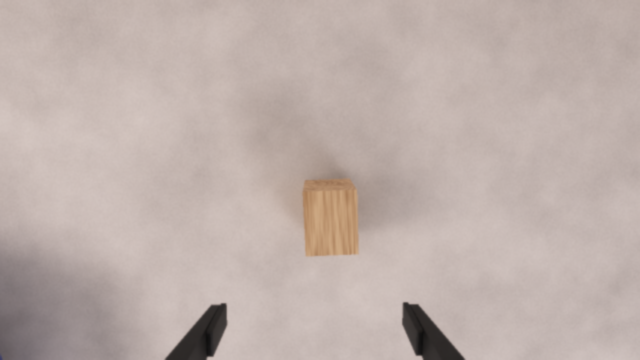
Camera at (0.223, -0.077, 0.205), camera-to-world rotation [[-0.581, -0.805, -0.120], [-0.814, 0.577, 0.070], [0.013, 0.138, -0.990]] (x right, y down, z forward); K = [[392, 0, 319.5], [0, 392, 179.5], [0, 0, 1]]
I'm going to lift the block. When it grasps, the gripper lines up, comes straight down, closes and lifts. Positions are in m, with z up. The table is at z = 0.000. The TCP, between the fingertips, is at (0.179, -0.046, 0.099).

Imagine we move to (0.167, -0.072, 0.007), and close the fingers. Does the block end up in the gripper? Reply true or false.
false

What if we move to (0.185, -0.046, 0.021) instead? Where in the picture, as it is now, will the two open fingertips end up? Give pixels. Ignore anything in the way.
(256, 228) and (360, 227)

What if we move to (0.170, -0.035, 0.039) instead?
(251, 278) and (364, 277)

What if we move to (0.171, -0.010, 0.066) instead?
(184, 341) and (316, 340)
